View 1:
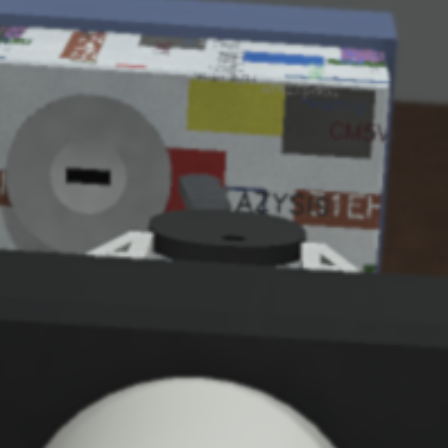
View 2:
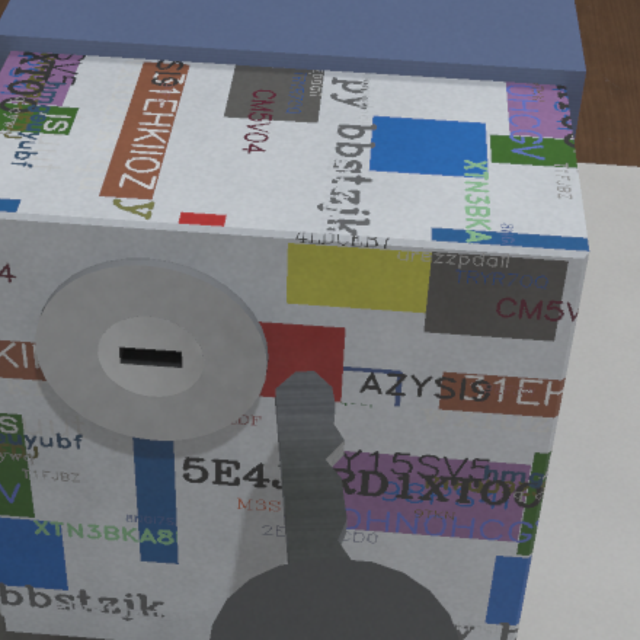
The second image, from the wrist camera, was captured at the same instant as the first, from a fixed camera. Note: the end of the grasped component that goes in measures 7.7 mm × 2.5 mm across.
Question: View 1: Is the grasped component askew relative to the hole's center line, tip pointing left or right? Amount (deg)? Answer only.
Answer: Left, 8.4°
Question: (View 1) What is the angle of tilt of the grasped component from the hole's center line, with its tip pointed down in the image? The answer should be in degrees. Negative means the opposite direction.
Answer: -1.0
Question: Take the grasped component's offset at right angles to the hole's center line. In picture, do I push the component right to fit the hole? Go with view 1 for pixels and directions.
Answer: No
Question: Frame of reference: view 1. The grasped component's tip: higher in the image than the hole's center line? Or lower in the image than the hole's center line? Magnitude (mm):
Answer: 0 mm
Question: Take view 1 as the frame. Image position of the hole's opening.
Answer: (88, 176)
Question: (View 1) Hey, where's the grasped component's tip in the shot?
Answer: (198, 180)
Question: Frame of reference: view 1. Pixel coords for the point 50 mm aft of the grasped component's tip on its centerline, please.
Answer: (232, 247)
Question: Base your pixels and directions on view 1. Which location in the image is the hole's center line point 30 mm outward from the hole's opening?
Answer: (74, 211)
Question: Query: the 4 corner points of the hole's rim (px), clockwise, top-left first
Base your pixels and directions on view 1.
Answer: (66, 167), (111, 170), (110, 185), (65, 182)
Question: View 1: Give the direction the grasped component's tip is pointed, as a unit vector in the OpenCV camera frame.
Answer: [-0.15, -0.28, 0.95]
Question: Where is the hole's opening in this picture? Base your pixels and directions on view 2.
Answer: (150, 357)
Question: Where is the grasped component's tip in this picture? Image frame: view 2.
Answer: (304, 378)
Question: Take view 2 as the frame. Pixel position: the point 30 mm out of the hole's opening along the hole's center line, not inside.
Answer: (106, 537)
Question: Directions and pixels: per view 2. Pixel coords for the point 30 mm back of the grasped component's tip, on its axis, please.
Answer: (324, 569)
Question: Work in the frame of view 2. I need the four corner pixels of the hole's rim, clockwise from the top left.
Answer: (118, 346), (182, 351), (182, 368), (120, 363)
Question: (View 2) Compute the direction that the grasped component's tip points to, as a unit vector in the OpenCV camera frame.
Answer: [-0.07, -0.61, 0.79]
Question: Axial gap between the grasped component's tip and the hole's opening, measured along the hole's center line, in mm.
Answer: 3 mm
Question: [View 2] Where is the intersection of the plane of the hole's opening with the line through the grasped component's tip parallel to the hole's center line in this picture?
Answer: (306, 361)
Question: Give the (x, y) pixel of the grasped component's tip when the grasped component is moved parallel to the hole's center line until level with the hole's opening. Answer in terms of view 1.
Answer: (199, 177)
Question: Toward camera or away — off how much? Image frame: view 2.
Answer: 4 mm toward the camera.
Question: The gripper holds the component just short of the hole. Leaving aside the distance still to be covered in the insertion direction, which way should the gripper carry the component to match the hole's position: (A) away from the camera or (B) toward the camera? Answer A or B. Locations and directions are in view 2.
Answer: A
